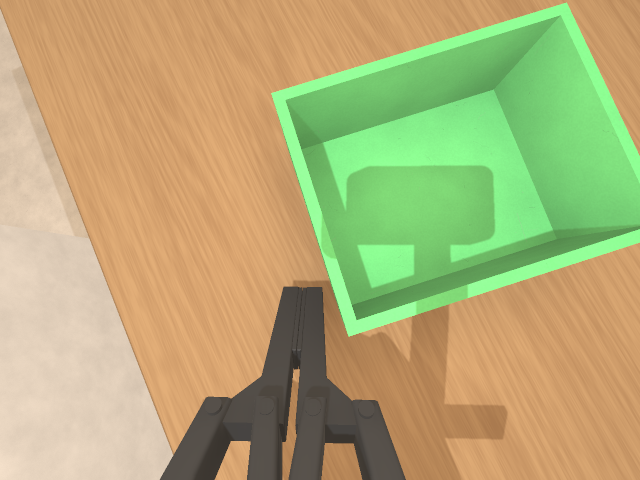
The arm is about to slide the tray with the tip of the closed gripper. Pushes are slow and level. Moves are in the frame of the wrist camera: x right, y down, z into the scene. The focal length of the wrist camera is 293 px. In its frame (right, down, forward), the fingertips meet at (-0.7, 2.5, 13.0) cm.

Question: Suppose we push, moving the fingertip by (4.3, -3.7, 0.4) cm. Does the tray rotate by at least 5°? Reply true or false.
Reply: false
